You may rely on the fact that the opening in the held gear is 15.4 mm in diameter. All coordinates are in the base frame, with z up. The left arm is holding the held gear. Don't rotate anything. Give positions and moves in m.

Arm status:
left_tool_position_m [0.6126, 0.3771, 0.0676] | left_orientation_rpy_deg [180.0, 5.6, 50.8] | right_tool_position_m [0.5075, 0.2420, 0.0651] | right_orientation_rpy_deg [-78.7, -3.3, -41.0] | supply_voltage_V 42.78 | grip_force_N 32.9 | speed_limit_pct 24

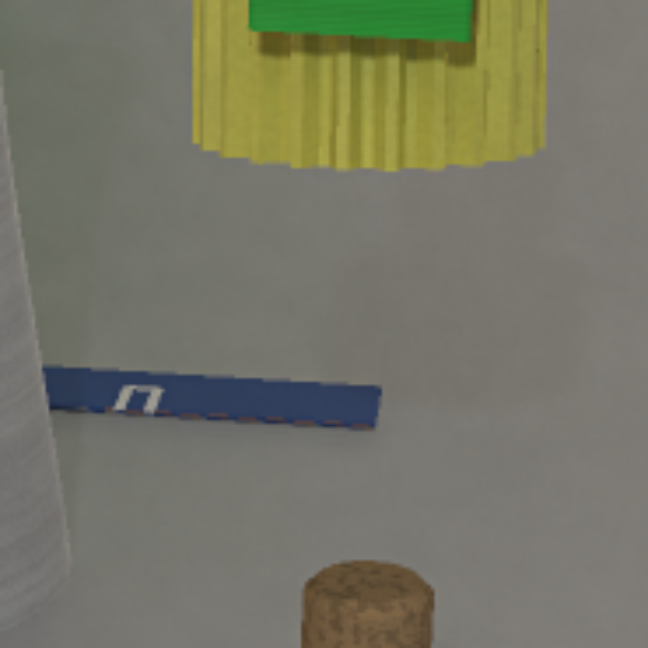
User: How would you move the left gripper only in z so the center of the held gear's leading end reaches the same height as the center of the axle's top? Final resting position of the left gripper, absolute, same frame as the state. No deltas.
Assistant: [0.6126, 0.3771, 0.0261]

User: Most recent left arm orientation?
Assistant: [180.0, 5.6, 50.8]
